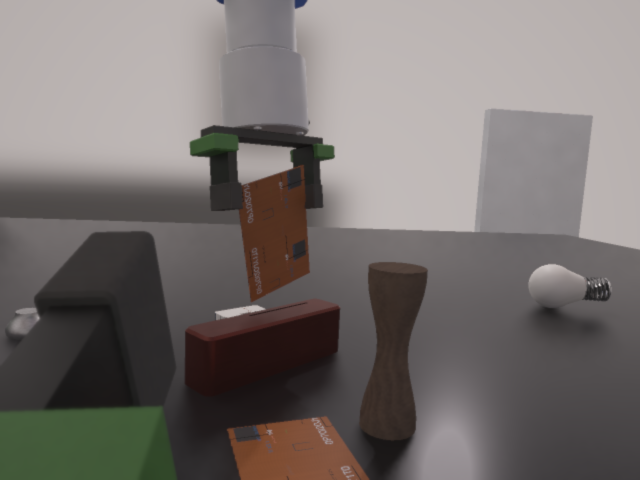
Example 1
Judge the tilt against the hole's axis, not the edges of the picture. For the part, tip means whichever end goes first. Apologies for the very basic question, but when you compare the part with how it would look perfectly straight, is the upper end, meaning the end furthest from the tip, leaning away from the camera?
No

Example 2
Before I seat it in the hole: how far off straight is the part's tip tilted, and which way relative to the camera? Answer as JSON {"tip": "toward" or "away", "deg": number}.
{"tip": "away", "deg": 20.2}

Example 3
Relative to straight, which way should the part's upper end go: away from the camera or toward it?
Its upper end should go away from the camera.

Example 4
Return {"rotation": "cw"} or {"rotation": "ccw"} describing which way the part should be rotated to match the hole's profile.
{"rotation": "ccw"}

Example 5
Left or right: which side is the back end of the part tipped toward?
Left

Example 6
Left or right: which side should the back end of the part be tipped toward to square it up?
Right

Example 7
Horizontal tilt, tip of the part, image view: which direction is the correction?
Left
